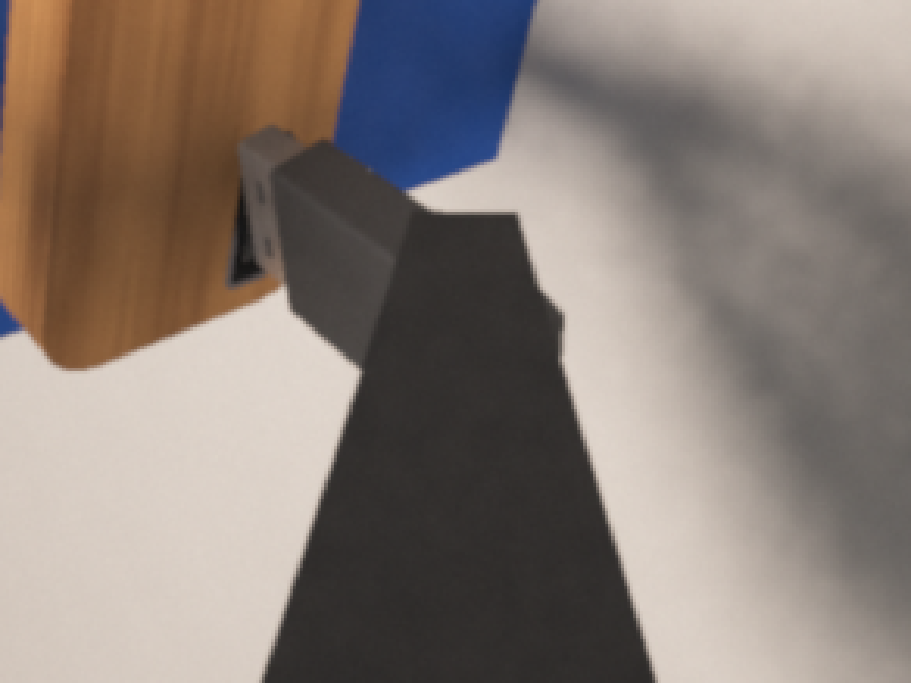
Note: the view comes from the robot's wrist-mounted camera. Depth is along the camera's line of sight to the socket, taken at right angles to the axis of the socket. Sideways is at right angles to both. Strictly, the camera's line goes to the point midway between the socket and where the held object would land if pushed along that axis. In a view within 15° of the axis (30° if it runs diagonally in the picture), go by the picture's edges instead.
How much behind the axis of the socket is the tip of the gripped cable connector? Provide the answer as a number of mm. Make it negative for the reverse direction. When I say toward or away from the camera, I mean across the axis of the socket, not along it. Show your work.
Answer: Tip at (264, 195), socket at (260, 211)
Gap along the axis ≈ 3.0 mm
Pushed straight in, it lands at (251, 184)
Its miss has a component of 23.7 px toward the viewer
Scale that way ≈ 4.62 px/mm
Offset = 23.7 / 4.62 = 5.1 mm
Answer: -5.1
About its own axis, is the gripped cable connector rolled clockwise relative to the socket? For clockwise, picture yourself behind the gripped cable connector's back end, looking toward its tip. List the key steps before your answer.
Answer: Across its tip, its midline runs from (246, 206) to (282, 184)
Matched to the socket, that would run from (246, 201) to (282, 189)
So it's rolled about 17° anticlockwise
Answer: no
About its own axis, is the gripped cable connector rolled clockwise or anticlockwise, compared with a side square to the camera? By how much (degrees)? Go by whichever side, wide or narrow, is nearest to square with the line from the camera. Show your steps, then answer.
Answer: Across its tip, its midline runs from (246, 206) to (282, 184)
Square to the camera, that would run from (250, 213) to (278, 177)
So it's rolled about 31° clockwise
Answer: 31 degrees clockwise
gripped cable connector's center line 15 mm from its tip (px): (337, 250)
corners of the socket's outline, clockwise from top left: (251, 146), (291, 135), (267, 270), (229, 285)
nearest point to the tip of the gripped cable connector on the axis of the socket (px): (273, 221)
